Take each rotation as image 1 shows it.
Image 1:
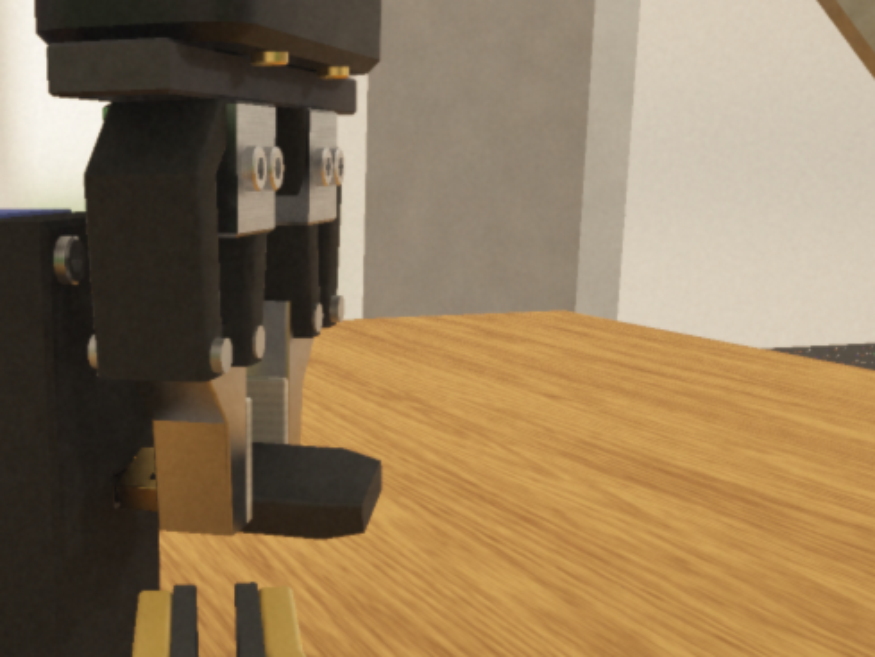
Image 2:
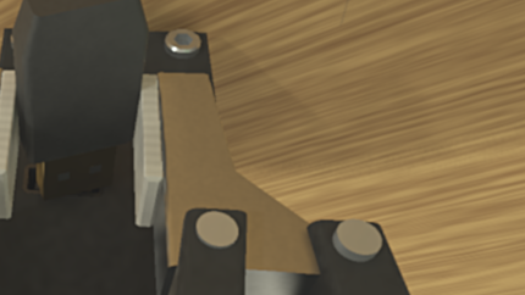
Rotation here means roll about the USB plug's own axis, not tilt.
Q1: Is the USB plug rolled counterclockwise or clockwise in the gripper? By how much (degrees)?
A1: 19.5° counterclockwise
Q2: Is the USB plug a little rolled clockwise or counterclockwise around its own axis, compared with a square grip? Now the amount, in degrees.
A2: 19.5° counterclockwise
